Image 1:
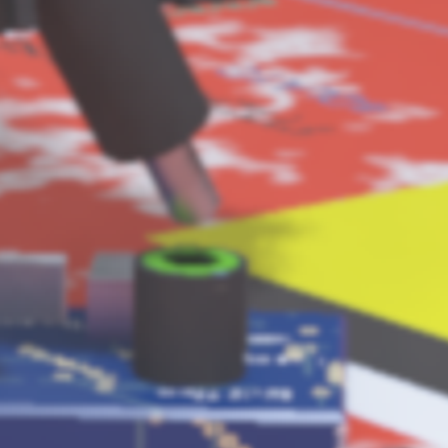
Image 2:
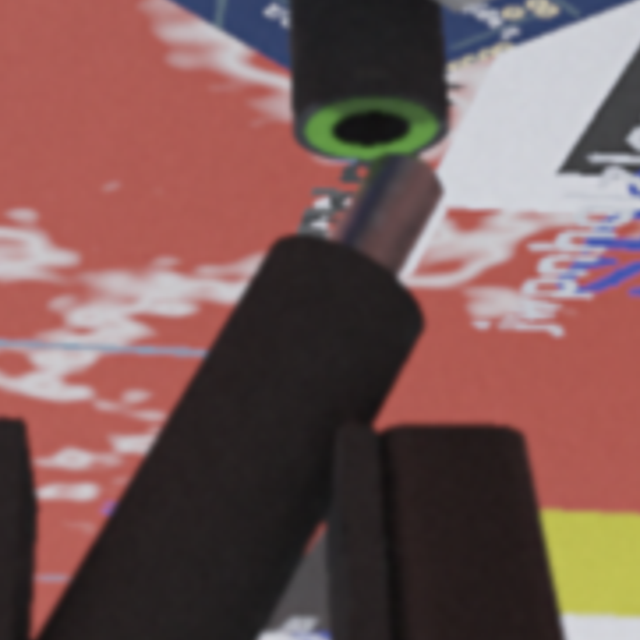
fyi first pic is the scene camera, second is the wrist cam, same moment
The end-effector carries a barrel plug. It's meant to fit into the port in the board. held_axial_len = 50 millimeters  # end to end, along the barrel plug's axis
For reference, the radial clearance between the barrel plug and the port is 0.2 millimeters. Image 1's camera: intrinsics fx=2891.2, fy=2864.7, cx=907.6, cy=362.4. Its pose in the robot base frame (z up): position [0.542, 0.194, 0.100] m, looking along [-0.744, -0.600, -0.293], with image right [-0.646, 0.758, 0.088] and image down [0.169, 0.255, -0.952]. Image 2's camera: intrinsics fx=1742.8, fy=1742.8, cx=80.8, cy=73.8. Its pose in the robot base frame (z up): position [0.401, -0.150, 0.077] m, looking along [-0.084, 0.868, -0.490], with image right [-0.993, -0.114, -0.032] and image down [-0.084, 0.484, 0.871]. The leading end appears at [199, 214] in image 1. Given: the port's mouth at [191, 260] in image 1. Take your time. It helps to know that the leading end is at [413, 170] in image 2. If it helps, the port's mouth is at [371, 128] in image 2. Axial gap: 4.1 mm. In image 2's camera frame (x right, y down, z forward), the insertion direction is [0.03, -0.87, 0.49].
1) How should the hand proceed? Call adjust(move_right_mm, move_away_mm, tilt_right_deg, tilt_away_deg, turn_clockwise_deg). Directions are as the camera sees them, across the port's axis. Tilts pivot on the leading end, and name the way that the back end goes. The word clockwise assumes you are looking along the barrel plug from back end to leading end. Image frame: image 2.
adjust(-2.8, 1.2, 28, 10, 0)
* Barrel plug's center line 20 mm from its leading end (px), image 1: [118, 55]
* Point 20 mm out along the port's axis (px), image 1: [194, 68]
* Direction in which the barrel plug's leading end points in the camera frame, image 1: [0.25, 0.75, 0.61]
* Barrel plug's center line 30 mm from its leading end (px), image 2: [212, 524]
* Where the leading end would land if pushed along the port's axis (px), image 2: [410, 118]
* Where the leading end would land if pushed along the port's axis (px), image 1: [198, 252]
